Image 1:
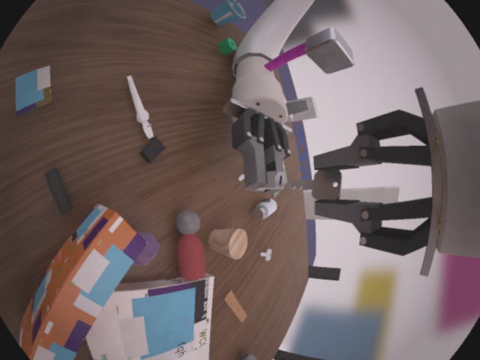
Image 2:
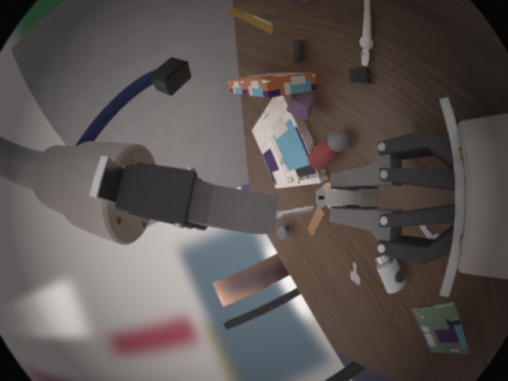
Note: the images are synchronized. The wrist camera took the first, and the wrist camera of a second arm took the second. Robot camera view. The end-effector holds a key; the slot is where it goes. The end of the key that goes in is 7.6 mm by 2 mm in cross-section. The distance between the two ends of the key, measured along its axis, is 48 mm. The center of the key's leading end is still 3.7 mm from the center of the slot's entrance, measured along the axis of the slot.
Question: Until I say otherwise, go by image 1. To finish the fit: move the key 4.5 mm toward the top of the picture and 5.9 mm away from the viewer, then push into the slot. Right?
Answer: No. That move goes the wrong way. Swing the key's rear end 9 degrees toward the viewer, pivoting on its tip. Roll it 8 degrees anticlockwise, as seen from its rear end. Shift the key 4.5 mm toward the top of the picture and 5.9 mm toward the viewer. Then push it straight in.
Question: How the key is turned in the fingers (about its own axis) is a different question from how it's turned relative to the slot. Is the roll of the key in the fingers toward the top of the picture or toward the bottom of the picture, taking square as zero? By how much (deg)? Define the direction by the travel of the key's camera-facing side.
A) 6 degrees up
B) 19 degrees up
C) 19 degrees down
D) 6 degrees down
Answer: B
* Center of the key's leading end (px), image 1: [288, 185]
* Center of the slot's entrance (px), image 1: [280, 180]
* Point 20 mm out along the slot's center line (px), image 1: [298, 179]
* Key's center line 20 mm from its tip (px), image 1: [308, 185]
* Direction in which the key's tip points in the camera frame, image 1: [-0.65, 0.01, 0.76]
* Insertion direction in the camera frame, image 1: [-0.52, 0.02, 0.86]
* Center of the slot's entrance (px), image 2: [321, 197]
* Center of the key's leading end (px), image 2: [314, 207]
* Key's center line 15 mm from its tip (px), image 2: [293, 211]
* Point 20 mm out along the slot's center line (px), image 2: [292, 197]
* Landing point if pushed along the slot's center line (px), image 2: [319, 207]
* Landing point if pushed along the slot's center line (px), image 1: [285, 185]
